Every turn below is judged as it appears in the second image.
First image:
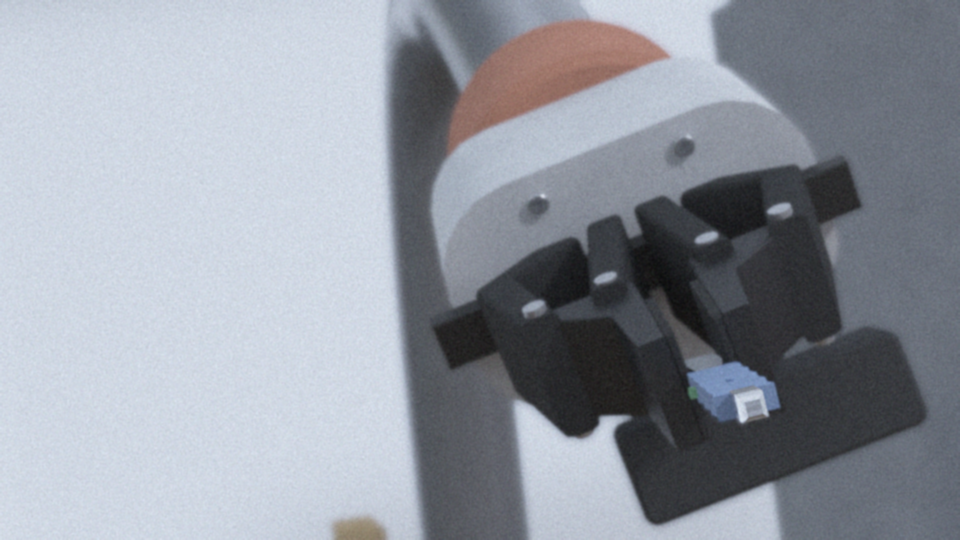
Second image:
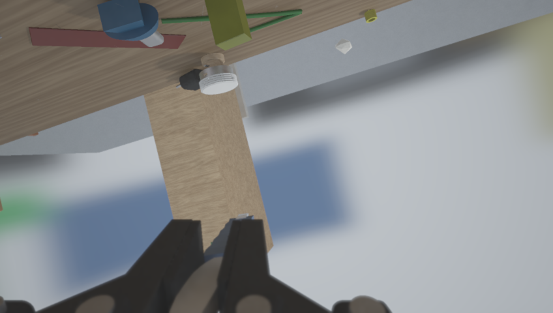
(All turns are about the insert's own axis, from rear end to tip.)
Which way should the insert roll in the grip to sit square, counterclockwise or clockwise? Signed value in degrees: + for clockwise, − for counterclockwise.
8.0
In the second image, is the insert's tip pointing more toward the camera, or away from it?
away
